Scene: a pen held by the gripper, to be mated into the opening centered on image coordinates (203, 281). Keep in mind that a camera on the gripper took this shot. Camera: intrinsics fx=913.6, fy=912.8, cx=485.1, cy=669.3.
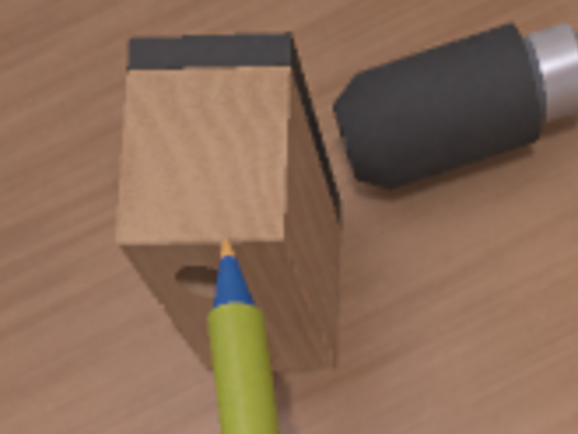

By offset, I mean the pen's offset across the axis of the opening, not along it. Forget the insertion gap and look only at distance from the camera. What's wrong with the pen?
Too close to the camera.
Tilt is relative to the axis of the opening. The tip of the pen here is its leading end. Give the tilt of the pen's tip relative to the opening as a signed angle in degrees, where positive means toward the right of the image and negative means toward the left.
-8.5°
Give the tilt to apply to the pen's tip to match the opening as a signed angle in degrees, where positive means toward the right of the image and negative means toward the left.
+8.5°
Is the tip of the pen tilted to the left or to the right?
The tip is tilted to the left.
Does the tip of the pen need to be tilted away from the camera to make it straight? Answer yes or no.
no
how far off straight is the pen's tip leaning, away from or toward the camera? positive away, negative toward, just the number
+3.5°
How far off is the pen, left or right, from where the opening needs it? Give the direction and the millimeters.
3.5 mm right
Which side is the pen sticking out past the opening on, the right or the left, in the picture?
right
